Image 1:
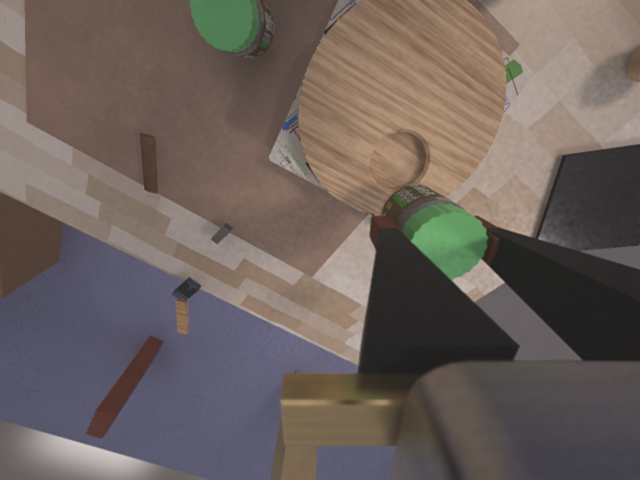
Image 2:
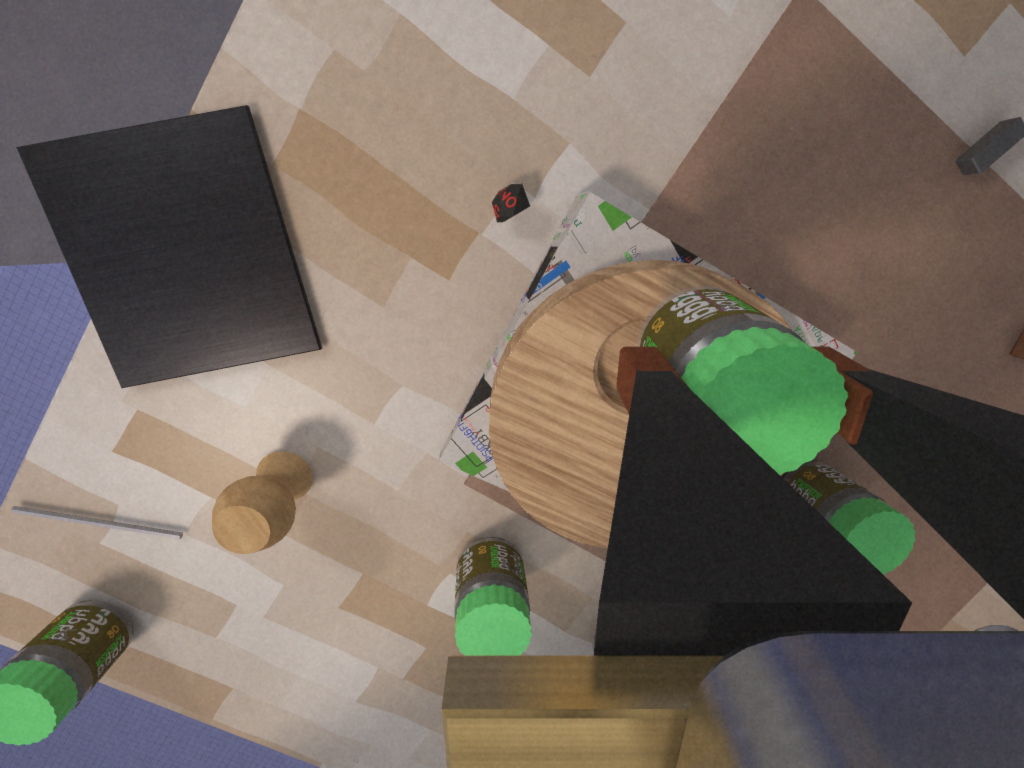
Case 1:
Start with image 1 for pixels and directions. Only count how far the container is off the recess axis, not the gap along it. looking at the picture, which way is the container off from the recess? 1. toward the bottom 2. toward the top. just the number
1

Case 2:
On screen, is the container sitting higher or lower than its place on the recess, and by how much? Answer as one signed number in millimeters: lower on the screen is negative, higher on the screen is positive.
-24.4 mm

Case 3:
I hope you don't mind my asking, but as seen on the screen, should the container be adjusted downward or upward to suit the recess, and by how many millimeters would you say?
Upward, 24.4 mm

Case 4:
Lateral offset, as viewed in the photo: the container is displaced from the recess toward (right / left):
Left

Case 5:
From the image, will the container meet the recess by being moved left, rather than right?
No
